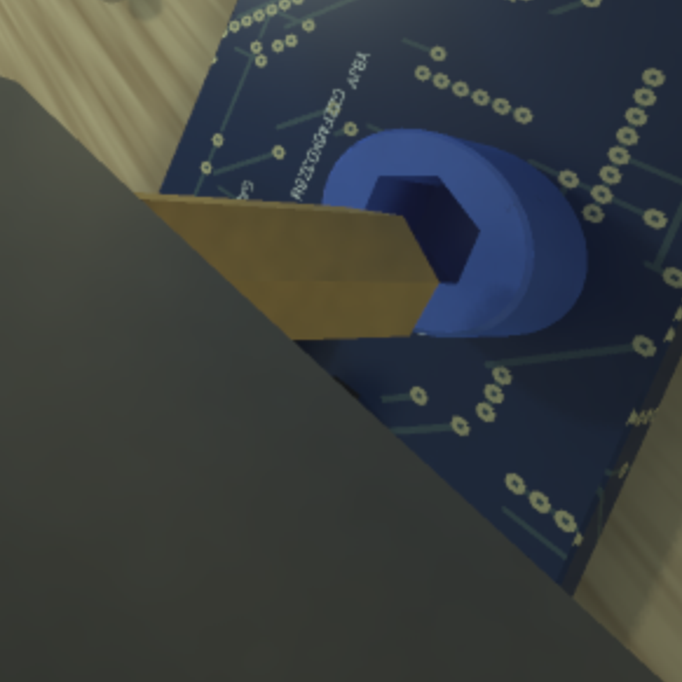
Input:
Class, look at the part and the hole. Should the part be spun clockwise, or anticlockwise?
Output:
anticlockwise
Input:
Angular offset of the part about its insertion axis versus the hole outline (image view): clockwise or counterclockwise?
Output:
clockwise
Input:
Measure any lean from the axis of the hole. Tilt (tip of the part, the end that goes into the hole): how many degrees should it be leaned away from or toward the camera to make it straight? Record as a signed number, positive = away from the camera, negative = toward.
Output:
8°
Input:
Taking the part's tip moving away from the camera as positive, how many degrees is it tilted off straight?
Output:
-8°
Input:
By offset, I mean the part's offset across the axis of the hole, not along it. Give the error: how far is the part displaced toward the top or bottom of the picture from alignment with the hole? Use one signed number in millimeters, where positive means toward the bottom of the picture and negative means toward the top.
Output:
+3.4 mm
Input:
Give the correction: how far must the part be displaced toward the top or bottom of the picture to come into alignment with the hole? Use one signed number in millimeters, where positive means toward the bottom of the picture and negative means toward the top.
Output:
-3.4 mm
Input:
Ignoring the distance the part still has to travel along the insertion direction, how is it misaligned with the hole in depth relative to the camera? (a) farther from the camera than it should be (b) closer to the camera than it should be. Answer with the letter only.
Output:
b
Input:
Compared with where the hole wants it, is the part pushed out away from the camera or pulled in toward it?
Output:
Pulled in
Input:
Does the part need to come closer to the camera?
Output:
No.
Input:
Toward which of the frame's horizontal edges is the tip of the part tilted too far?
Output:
Toward the top edge
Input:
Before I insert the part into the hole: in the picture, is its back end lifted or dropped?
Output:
Dropped
